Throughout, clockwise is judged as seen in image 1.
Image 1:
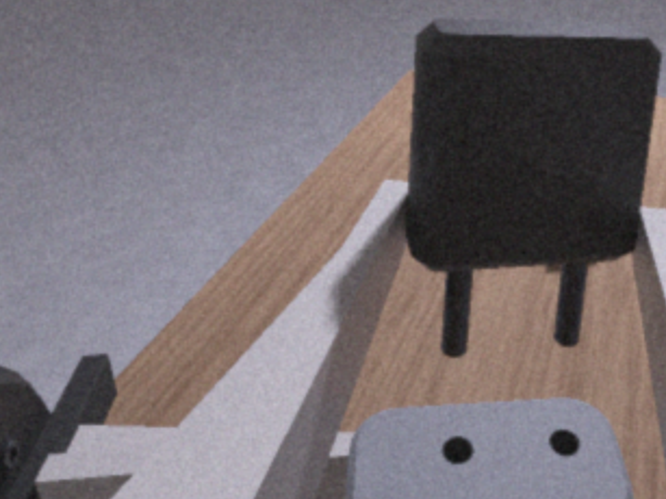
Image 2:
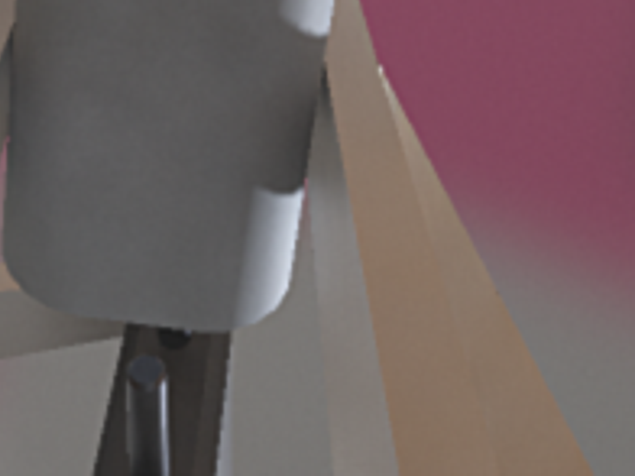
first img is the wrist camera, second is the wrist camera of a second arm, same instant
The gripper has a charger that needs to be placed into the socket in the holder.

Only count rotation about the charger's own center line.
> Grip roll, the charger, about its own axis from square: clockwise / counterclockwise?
counterclockwise

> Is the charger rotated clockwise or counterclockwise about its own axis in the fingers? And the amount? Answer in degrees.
counterclockwise, 18 degrees
